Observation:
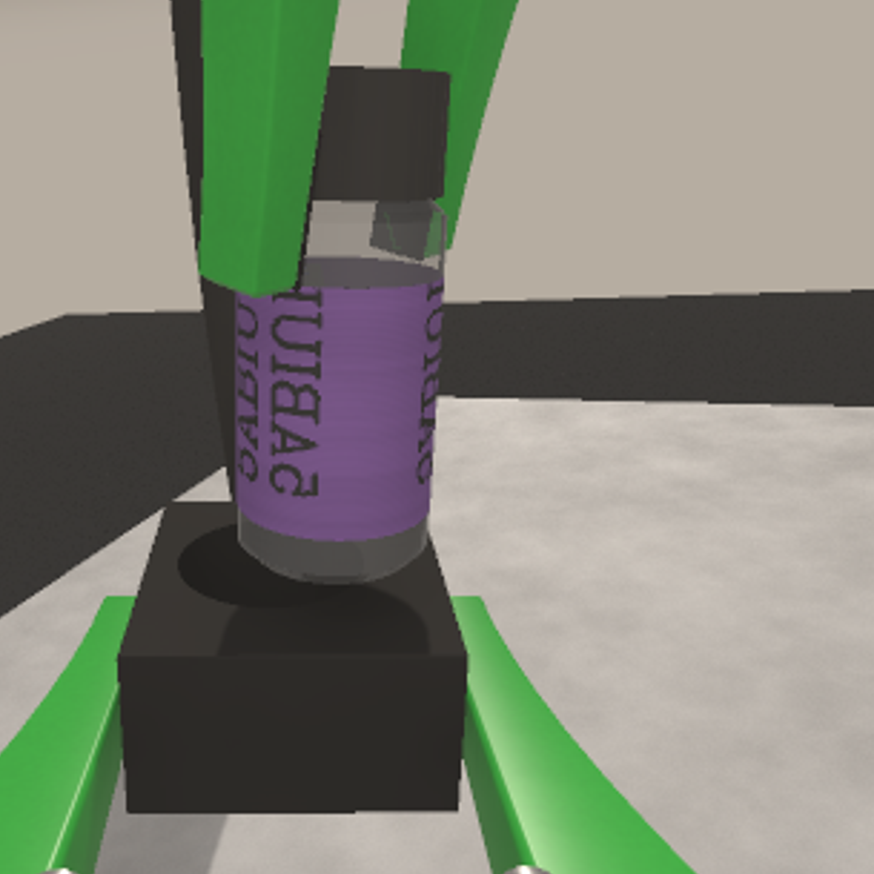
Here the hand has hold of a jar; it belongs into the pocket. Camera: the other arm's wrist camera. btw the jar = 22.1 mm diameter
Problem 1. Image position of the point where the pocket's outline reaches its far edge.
[273, 520]

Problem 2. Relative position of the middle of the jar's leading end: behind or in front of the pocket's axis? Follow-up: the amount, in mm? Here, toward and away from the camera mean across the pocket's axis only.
7 mm in front

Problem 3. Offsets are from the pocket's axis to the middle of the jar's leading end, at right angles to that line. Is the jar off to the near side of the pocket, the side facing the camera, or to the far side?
near

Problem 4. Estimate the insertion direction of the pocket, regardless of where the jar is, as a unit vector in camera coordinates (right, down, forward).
[0.00, 0.95, 0.31]

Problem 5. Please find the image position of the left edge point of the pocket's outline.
[178, 559]

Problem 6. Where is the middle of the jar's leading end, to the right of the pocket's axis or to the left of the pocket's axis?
right

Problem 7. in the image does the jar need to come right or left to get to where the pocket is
left

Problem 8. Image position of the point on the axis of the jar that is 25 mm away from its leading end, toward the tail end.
[338, 339]

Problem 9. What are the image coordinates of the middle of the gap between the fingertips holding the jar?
[338, 266]

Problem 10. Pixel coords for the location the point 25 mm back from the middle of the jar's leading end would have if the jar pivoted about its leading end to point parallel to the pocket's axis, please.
[334, 340]

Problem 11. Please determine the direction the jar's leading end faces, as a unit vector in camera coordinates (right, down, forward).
[-0.02, 0.96, 0.29]

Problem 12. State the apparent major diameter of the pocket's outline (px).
186

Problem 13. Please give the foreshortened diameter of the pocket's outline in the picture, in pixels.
87

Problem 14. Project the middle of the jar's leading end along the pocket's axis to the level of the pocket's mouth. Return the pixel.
[331, 588]

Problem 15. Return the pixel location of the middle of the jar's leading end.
[331, 547]

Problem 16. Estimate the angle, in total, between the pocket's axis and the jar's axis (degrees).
1
